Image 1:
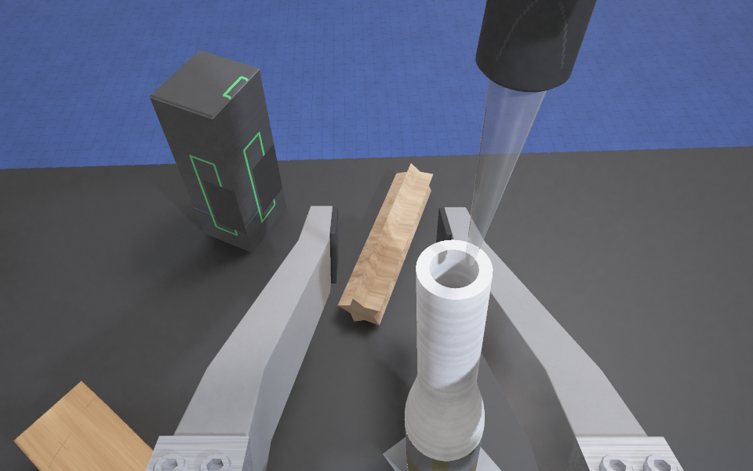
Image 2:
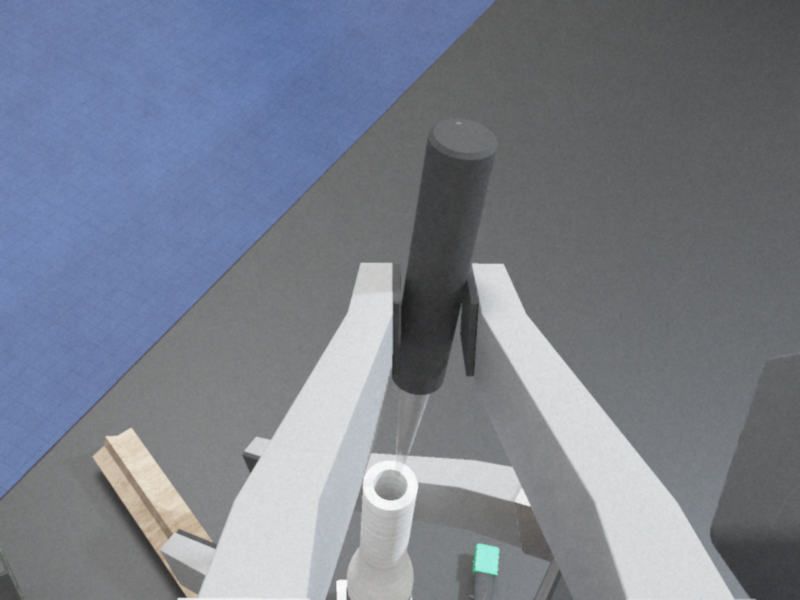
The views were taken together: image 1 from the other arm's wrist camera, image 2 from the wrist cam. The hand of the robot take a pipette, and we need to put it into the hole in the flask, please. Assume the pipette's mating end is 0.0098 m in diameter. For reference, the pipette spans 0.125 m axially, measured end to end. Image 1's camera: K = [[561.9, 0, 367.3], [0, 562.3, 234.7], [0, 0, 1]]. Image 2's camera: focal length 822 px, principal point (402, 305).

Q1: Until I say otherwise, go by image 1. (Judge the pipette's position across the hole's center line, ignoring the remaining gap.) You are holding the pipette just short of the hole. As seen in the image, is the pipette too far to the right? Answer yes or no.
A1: Yes
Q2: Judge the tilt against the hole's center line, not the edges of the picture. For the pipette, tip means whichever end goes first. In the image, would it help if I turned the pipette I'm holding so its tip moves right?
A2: Yes
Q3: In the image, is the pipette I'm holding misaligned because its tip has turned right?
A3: No
